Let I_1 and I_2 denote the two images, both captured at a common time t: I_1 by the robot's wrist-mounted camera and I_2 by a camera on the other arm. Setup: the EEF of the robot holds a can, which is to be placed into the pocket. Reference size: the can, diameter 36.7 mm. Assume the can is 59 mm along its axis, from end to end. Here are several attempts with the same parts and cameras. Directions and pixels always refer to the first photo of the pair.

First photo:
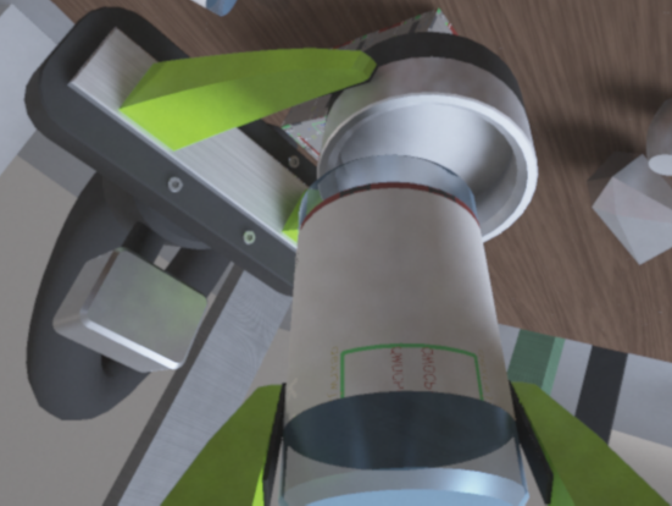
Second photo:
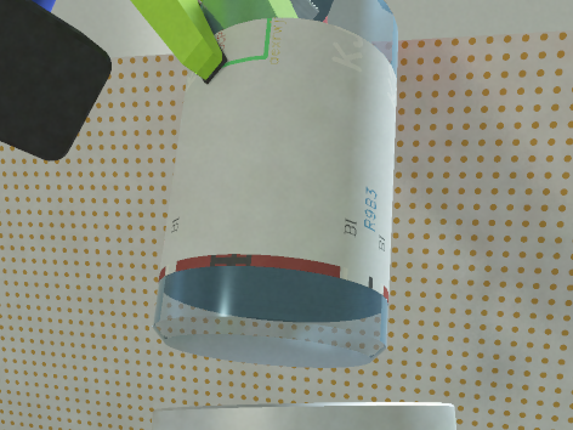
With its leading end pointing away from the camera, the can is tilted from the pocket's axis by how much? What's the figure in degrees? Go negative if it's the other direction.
-4.3
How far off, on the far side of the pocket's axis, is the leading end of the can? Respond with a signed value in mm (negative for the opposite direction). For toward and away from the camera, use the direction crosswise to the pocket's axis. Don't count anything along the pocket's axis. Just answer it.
-1
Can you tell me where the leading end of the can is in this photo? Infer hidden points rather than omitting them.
(386, 210)
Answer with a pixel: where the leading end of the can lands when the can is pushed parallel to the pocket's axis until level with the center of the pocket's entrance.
(388, 183)

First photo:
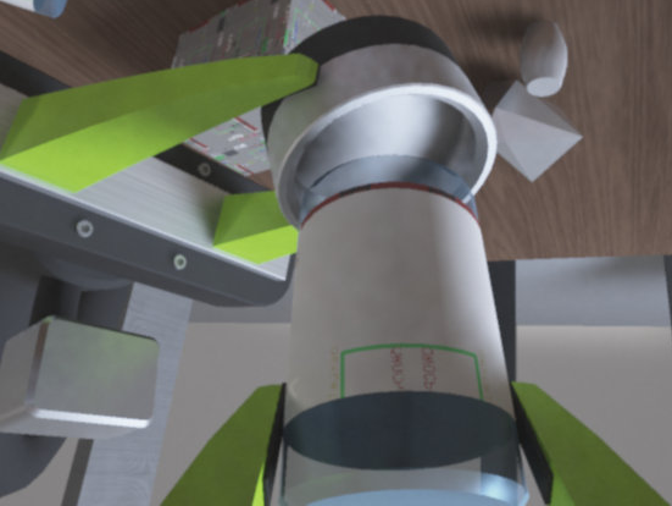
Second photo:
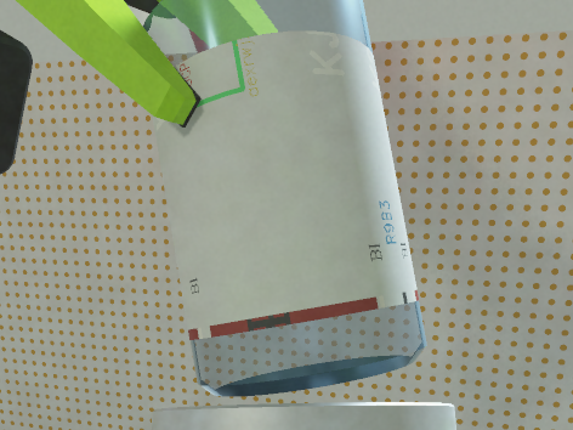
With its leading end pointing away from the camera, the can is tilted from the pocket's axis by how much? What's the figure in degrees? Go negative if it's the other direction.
3.9
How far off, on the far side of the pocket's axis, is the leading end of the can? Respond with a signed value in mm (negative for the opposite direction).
3
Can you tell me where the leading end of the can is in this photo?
(386, 210)
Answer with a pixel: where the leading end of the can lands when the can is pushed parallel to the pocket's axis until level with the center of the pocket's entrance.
(380, 192)

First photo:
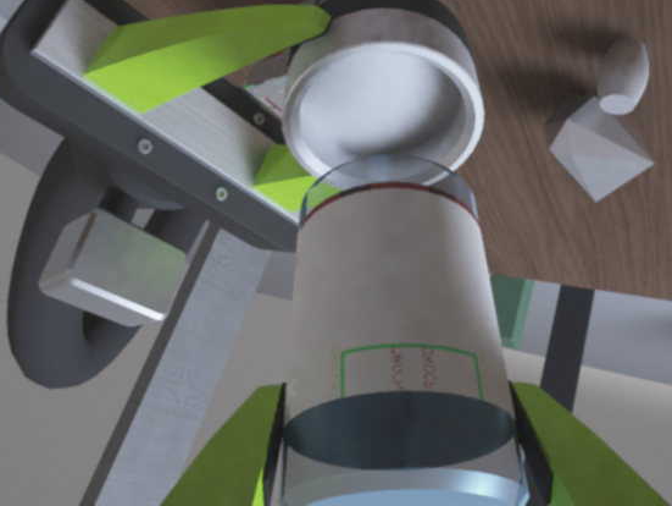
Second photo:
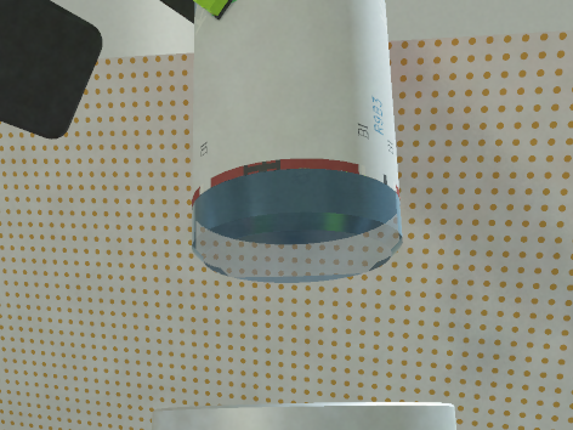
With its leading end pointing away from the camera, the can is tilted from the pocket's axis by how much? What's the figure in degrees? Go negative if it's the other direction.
0.0
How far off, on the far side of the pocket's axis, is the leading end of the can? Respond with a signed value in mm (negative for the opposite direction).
0
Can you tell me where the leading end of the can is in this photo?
(386, 210)
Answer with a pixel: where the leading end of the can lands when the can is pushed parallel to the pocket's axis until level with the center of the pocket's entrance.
(382, 129)
